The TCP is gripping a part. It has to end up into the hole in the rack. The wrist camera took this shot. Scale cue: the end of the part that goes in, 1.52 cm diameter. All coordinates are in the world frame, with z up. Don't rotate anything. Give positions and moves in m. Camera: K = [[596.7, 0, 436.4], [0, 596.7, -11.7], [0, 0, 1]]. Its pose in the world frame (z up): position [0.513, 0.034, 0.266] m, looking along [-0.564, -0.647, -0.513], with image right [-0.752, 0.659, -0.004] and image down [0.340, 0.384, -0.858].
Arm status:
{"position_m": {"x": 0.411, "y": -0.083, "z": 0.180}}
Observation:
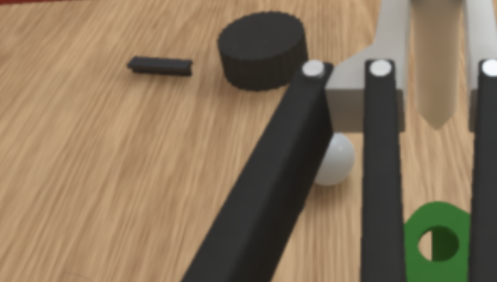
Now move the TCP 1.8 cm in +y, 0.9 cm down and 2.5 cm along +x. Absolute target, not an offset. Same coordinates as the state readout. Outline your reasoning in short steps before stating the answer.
Now at {"x": 0.411, "y": -0.083, "z": 0.180}
Move by {"x": 0.025, "y": 0.018, "z": -0.009}
x: 0.411 + 0.025 = 0.436
y: -0.083 + 0.018 = -0.065
z: 0.180 - 0.009 = 0.171
Answer: {"x": 0.436, "y": -0.065, "z": 0.171}
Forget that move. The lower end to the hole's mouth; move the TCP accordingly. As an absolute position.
{"x": 0.415, "y": -0.077, "z": 0.122}
